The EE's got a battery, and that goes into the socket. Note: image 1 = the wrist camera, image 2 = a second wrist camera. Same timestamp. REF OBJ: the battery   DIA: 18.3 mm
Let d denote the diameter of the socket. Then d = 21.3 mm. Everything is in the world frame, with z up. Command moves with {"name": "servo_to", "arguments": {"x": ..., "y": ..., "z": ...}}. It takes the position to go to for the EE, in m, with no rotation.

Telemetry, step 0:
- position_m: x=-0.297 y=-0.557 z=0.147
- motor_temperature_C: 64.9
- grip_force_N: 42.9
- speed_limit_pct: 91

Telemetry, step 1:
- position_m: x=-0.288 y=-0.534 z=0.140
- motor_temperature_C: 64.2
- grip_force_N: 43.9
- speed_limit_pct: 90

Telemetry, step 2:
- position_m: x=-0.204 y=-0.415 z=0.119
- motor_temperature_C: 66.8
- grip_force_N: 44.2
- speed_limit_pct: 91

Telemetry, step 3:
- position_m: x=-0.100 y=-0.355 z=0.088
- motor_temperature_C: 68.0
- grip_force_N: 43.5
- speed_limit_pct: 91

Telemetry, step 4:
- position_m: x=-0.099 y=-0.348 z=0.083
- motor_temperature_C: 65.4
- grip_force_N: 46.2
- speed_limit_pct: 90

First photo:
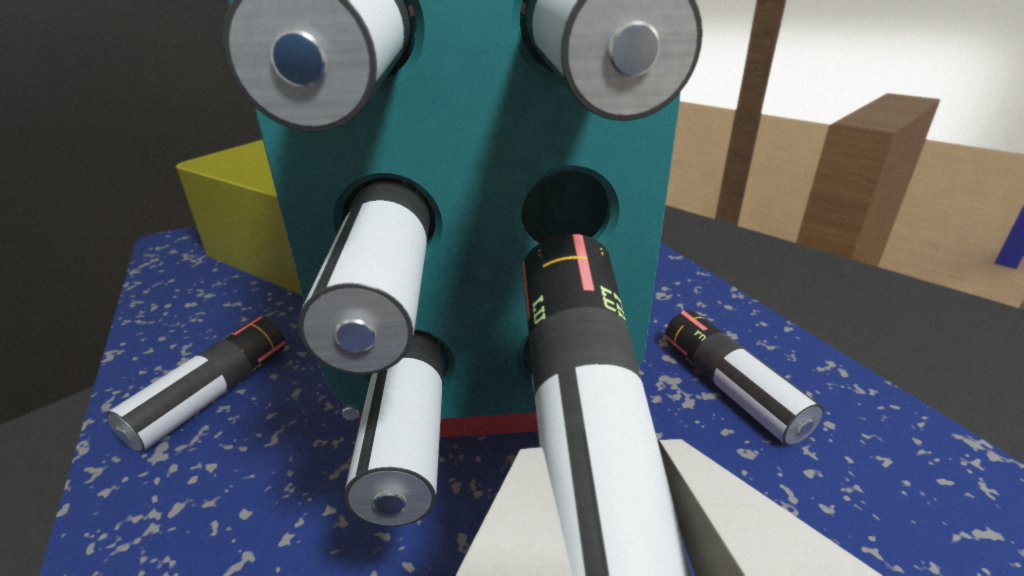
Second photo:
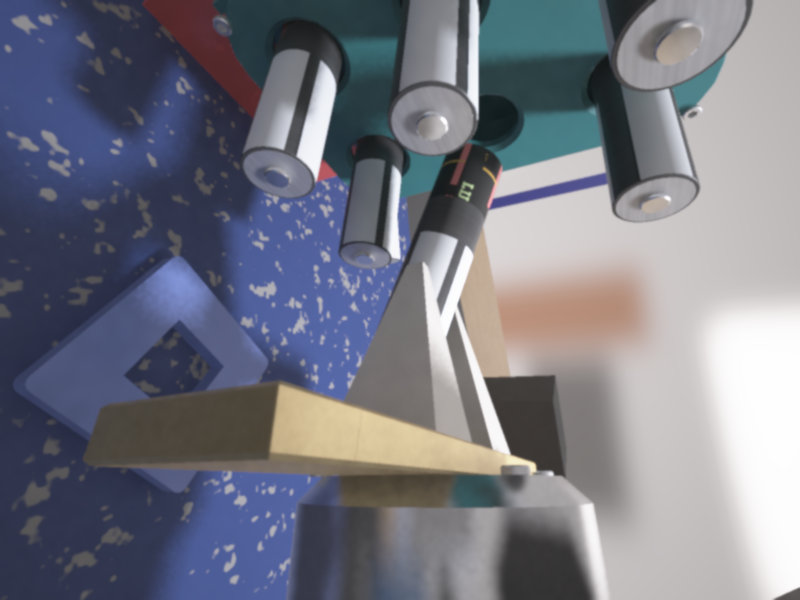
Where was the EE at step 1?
x=-0.288 y=-0.534 z=0.140
